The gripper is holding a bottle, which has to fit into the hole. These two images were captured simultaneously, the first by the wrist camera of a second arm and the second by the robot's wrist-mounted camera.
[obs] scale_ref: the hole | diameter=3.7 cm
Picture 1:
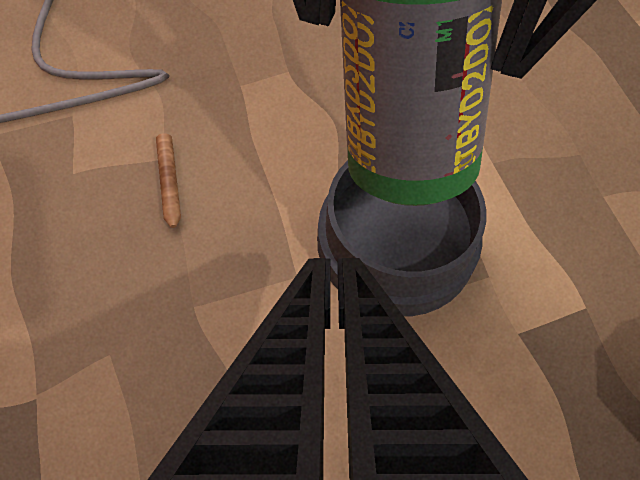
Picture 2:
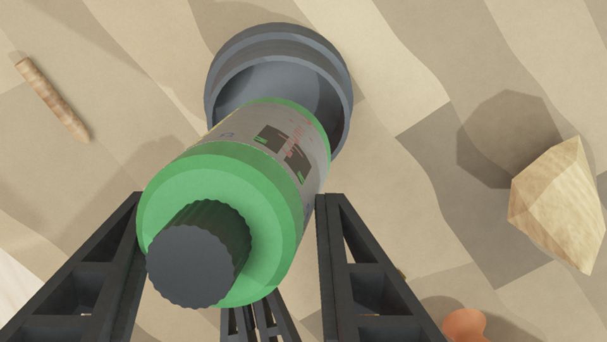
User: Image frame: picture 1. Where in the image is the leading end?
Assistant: [413, 169]
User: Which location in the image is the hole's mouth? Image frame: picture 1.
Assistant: [407, 205]
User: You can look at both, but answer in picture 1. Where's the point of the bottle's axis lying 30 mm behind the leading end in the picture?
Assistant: [417, 47]
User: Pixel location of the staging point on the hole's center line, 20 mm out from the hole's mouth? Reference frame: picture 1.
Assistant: [420, 157]
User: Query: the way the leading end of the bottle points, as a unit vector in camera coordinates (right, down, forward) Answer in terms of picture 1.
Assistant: [0.07, 0.73, 0.68]
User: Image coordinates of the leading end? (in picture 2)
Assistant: [274, 152]
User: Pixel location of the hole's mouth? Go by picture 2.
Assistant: [278, 122]
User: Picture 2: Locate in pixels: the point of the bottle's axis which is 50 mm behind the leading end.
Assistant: [221, 224]
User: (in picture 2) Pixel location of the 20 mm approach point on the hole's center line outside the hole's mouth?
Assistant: [278, 160]
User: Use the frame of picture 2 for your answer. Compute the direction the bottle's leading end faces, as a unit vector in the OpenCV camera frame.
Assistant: [0.16, -0.29, 0.94]
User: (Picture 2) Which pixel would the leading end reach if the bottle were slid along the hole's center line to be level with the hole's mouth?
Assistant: [275, 123]
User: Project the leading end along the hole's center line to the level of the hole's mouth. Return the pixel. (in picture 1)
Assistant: [403, 205]
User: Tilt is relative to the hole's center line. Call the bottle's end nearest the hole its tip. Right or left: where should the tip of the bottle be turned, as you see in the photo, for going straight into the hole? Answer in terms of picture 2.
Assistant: left
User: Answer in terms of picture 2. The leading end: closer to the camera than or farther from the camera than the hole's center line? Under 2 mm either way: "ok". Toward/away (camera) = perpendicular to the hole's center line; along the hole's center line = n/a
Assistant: ok
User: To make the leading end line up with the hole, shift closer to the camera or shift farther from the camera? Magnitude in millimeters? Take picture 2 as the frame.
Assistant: 0 mm
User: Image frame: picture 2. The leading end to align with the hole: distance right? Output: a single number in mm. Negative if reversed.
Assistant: 1
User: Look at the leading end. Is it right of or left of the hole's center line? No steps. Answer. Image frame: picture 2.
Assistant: Left
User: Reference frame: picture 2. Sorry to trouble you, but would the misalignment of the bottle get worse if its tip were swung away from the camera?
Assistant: Yes
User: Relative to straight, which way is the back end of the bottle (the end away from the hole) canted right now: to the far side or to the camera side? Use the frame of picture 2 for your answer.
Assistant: Camera side
